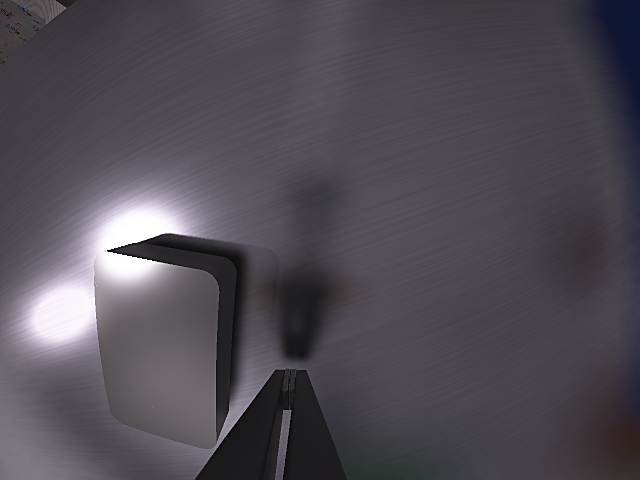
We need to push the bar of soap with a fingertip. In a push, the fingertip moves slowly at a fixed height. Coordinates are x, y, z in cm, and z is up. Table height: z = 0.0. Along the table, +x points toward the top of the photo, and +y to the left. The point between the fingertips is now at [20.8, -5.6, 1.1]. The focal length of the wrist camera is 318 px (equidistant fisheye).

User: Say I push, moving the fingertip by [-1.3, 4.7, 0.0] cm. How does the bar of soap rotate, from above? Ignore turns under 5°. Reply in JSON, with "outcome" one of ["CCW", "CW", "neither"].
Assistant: {"outcome": "CW"}

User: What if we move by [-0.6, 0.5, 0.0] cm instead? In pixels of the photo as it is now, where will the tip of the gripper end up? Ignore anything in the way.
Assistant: [278, 390]

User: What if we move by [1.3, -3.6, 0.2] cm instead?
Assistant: [385, 349]
